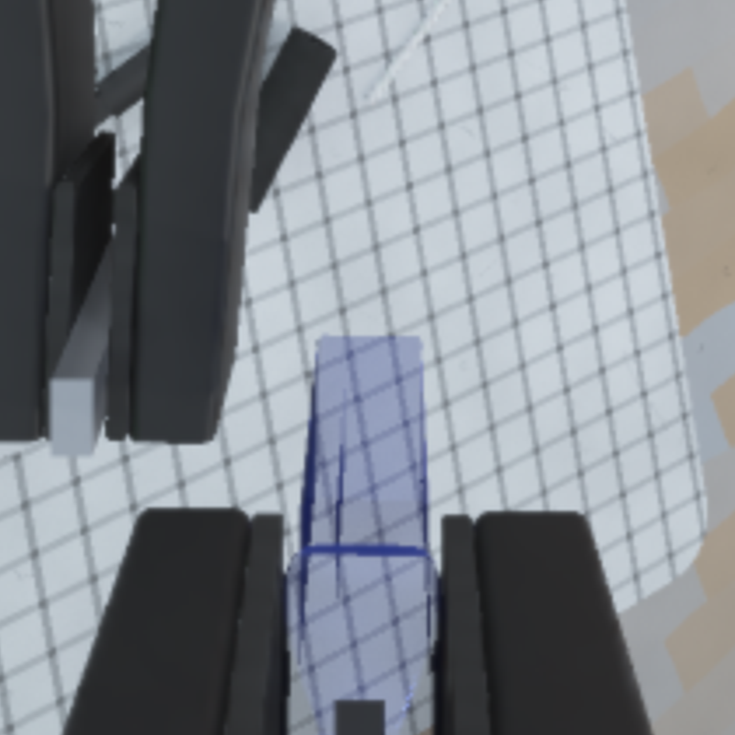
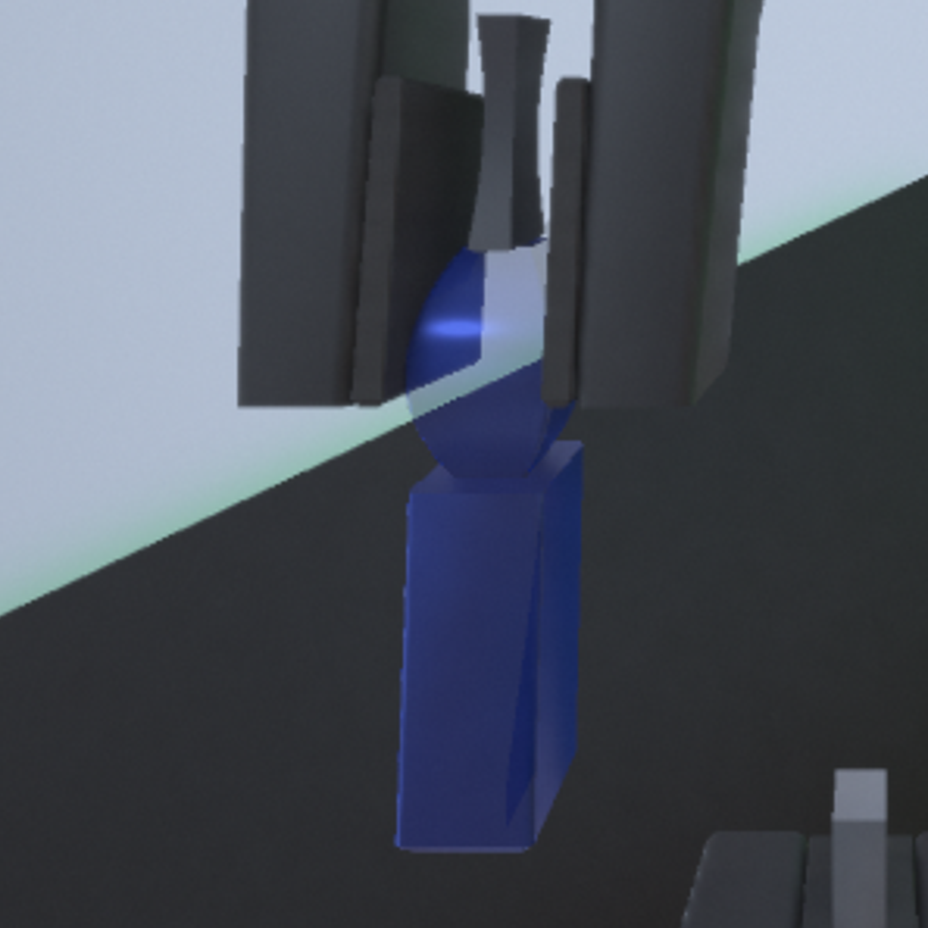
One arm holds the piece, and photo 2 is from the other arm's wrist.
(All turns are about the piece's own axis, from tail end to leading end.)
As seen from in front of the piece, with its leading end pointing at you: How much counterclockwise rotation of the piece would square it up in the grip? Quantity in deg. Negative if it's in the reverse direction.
0
